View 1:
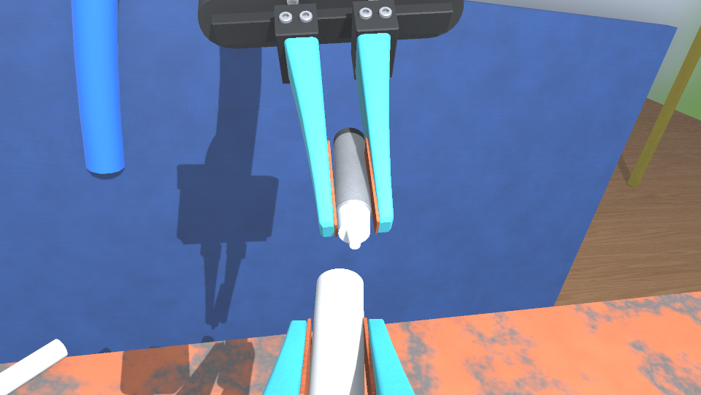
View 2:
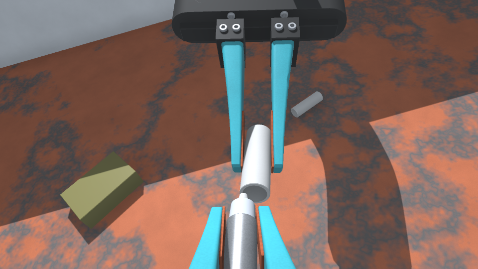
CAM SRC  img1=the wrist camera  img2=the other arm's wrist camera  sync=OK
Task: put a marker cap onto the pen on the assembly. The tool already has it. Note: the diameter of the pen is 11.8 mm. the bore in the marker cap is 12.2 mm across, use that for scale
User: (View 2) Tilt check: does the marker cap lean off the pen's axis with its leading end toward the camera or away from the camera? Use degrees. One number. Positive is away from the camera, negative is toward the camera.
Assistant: 0.3

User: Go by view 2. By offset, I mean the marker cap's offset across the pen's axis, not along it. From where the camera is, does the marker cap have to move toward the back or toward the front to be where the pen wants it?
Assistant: front

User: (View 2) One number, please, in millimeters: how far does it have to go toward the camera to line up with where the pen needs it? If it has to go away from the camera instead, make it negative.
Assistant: +8.5 mm

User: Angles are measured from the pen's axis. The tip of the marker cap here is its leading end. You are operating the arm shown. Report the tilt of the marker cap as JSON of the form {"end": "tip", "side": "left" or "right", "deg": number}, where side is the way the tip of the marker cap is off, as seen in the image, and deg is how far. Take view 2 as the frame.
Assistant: {"end": "tip", "side": "left", "deg": 2.5}

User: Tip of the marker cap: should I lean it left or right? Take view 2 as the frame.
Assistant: Right.

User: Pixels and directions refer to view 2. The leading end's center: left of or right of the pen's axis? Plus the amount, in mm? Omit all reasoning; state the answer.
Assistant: Right, 5.4 mm

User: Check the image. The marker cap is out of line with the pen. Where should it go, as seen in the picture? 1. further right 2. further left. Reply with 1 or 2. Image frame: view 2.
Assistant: 2

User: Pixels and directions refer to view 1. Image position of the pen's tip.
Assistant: [354, 245]

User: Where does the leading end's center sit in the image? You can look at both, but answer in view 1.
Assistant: [340, 283]

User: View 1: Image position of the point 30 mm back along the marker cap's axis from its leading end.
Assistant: [337, 368]

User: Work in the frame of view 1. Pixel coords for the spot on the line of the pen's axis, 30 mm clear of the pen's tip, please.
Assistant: [359, 323]

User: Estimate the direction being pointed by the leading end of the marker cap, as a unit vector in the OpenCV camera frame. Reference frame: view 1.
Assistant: [0.01, -0.65, 0.76]

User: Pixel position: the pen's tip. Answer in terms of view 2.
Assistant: [243, 195]

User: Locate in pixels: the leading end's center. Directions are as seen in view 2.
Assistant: [254, 193]

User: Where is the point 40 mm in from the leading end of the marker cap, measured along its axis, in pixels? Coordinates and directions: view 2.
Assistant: [258, 141]

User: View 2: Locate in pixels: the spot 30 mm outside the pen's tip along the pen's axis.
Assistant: [245, 151]

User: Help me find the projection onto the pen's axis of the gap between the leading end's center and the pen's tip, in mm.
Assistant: 8.4 mm

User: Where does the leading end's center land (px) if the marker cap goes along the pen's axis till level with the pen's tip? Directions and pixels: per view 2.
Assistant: [254, 207]

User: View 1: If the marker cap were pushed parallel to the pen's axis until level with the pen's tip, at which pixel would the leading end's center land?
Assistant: [339, 263]

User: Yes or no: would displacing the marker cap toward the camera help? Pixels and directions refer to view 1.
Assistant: Yes

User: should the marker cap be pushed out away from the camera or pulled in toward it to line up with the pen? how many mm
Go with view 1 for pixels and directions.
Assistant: pulled in toward the camera, 8.6 mm

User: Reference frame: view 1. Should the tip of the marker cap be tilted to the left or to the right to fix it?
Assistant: The tip should be tilted to the left.

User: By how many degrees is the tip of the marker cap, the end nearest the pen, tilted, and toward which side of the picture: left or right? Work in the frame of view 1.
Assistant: 2.5° to the right
